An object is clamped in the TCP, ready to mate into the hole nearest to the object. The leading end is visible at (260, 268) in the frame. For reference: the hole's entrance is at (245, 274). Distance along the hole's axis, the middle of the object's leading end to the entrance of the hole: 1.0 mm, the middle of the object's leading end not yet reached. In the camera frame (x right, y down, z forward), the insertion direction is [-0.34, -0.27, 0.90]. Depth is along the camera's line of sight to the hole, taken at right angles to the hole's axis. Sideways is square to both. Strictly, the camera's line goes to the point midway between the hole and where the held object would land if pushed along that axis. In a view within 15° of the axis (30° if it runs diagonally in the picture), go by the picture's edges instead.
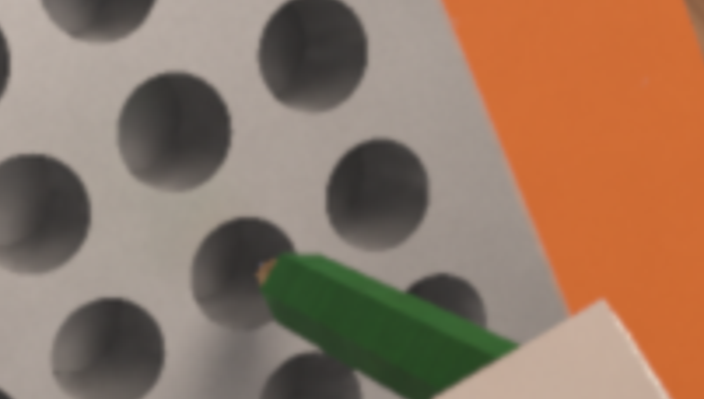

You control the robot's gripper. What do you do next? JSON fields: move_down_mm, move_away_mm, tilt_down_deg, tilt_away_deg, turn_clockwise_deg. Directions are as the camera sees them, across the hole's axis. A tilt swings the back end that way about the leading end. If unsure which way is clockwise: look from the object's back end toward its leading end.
{"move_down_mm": 1.5, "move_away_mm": -1.0, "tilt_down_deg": 0, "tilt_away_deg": 0, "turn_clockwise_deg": 0}

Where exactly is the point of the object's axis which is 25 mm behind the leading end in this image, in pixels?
(332, 306)

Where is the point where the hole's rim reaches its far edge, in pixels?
(292, 299)

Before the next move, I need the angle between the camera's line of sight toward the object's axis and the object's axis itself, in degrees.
22.4°

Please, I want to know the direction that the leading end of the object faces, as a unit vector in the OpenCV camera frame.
[-0.34, -0.27, 0.90]

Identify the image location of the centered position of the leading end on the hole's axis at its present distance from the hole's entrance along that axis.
(248, 275)

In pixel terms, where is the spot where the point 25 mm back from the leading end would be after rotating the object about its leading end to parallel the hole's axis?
(332, 306)

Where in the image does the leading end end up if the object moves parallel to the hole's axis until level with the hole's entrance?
(257, 267)
